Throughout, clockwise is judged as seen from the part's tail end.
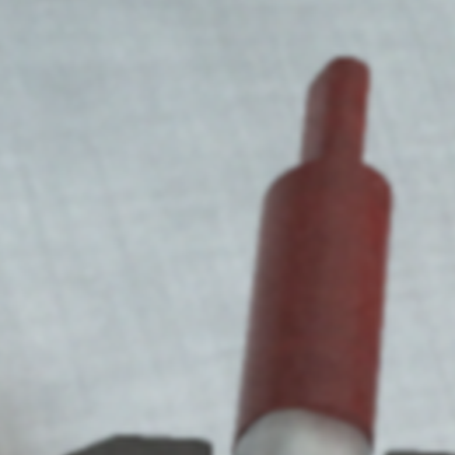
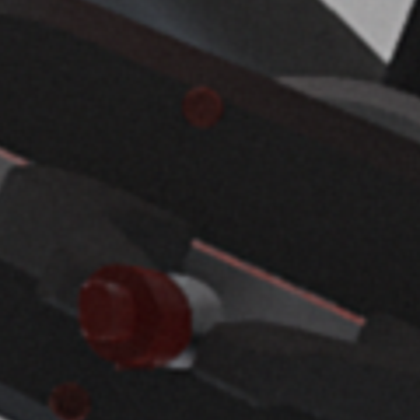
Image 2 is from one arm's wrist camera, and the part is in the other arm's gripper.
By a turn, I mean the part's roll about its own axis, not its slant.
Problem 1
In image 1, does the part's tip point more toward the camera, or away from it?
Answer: Away

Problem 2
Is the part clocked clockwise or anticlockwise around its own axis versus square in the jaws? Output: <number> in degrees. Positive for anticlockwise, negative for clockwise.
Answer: -26

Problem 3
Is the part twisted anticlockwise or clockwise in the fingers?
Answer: Clockwise
